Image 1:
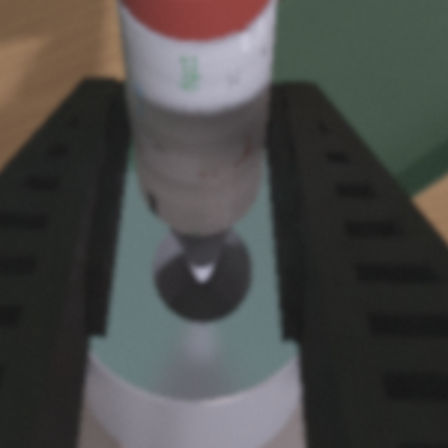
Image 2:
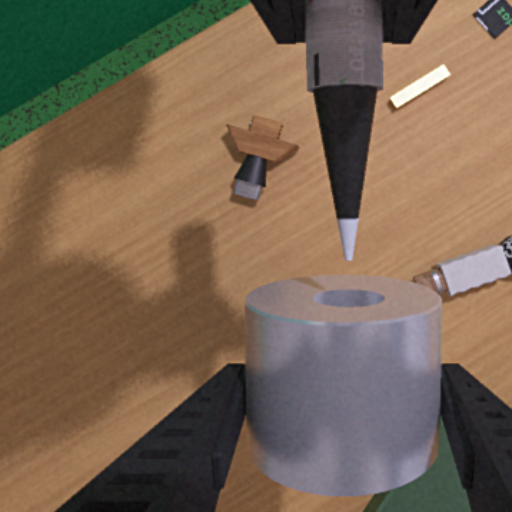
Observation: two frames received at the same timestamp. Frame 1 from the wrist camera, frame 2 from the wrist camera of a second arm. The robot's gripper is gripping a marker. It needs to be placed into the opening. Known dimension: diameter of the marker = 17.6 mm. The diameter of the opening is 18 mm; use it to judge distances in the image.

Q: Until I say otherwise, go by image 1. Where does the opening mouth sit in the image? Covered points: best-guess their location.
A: (202, 269)

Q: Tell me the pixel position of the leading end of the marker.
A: (202, 274)

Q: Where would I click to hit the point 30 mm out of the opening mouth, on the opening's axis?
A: (205, 191)

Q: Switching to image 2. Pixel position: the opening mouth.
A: (348, 297)

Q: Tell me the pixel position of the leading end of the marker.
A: (348, 259)

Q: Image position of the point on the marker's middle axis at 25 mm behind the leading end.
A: (346, 154)

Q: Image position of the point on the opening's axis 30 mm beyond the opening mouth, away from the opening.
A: (349, 178)

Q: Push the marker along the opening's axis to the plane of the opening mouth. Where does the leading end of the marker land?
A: (348, 302)

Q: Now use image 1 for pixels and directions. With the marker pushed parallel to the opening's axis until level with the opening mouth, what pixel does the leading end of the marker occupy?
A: (201, 299)

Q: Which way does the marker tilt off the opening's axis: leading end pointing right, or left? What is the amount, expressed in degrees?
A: 1.1 degrees right

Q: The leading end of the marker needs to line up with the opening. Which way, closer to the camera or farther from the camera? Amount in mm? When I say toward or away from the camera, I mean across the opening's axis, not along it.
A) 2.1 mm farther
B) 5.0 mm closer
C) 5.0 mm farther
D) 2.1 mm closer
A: C

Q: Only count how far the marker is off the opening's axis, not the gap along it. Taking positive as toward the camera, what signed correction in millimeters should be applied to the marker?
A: -5.0 mm

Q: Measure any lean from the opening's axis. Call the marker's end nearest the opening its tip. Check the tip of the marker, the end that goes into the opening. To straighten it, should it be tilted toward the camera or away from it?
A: Toward the camera

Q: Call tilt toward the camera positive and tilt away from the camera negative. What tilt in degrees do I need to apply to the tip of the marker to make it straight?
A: +2.1°
